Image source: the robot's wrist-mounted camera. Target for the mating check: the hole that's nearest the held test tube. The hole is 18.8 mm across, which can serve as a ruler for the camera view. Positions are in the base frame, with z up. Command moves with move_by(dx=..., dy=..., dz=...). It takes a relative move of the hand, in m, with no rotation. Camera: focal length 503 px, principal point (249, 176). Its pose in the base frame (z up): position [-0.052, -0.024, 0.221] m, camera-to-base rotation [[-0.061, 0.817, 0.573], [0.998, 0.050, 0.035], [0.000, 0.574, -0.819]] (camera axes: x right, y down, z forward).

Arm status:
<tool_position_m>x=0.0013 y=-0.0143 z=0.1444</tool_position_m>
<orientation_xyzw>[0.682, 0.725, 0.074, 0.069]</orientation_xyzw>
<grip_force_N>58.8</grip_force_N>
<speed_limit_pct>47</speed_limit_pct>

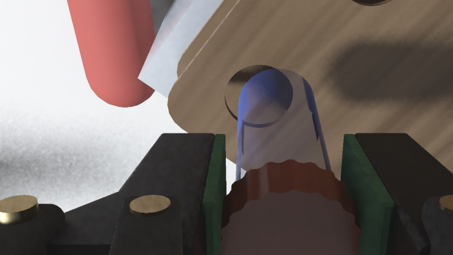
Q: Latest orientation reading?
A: [0.682, 0.725, 0.074, 0.069]

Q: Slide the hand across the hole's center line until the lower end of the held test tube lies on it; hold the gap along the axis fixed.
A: move_by(dx=0.0074, dy=-0.0032, dz=0.0000)
